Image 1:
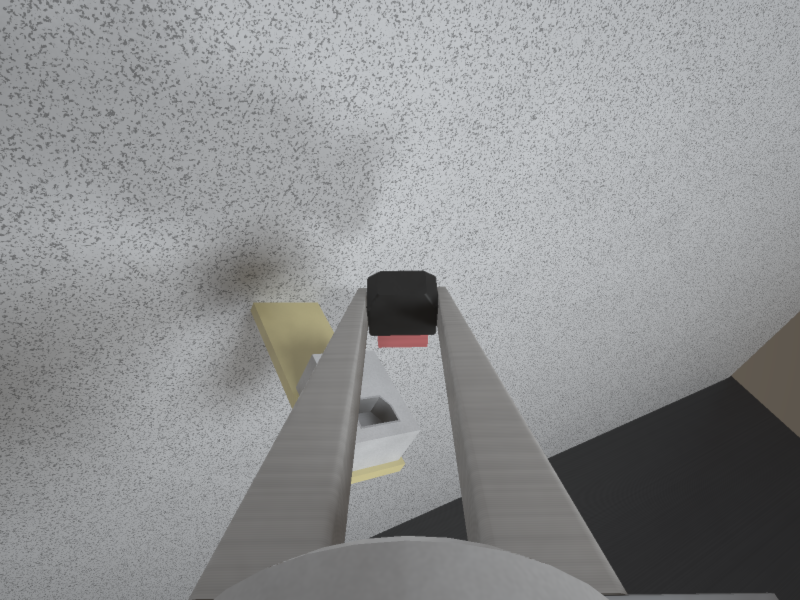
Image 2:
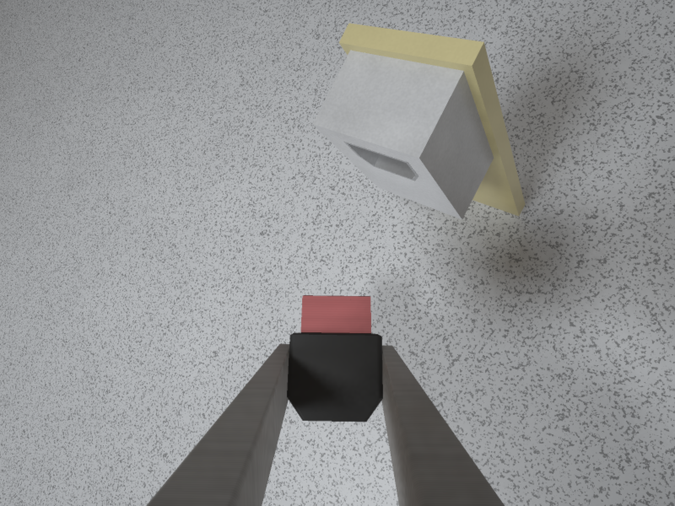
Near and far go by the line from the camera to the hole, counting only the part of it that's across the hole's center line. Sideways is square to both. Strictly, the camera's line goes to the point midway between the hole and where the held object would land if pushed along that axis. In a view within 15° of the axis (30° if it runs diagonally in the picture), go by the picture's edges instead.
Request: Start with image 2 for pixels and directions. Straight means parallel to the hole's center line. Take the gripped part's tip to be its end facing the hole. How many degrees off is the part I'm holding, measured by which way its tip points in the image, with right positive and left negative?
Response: -25°
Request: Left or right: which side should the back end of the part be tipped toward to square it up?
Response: Left
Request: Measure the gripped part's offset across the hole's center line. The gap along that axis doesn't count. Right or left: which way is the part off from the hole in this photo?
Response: It's off to the right.
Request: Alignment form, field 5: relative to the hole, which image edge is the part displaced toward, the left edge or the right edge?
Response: Right edge
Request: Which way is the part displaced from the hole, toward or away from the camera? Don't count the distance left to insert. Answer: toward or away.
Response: away
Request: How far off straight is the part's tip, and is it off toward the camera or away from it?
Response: 20°, away from the camera
